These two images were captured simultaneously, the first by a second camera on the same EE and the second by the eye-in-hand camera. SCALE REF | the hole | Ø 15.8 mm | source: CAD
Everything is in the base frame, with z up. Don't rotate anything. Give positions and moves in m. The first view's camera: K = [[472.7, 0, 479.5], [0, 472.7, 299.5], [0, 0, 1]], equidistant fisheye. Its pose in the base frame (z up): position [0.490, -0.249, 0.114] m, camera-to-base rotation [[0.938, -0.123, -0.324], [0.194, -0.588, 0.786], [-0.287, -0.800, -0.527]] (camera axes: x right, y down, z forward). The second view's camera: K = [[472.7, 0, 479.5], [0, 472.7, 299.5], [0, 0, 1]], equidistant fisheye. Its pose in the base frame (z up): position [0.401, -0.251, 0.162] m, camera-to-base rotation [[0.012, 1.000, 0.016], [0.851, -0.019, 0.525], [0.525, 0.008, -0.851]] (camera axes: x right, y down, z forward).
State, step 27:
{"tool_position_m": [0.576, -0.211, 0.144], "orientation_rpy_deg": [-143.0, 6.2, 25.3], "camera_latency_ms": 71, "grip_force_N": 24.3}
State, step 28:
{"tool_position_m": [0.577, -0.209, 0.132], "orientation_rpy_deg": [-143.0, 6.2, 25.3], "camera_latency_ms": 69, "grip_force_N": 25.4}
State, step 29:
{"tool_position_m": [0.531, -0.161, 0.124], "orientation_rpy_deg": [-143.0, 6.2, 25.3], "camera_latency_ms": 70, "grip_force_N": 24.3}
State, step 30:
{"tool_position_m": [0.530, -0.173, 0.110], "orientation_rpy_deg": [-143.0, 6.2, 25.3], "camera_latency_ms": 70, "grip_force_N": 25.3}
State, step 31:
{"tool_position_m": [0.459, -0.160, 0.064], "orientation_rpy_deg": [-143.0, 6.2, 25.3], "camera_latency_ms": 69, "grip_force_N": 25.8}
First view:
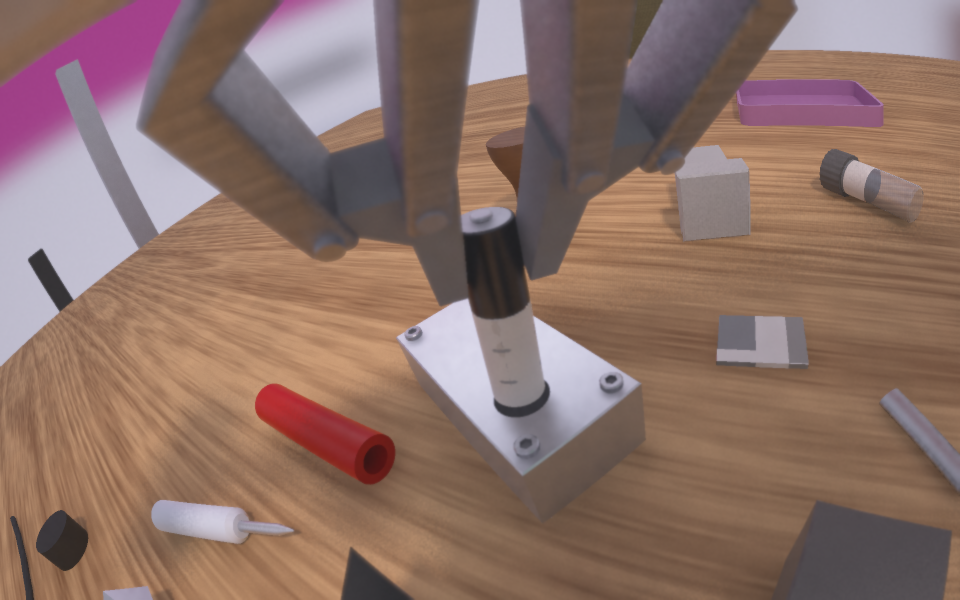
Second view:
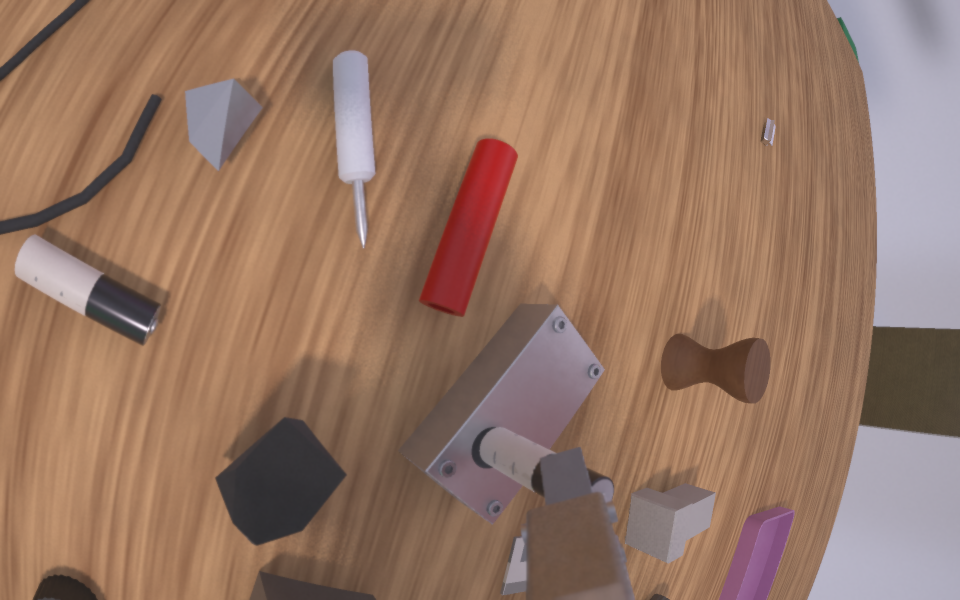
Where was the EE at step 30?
[0.530, -0.173, 0.110]
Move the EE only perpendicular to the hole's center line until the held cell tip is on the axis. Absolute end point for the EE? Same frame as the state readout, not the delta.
[0.460, -0.162, 0.064]
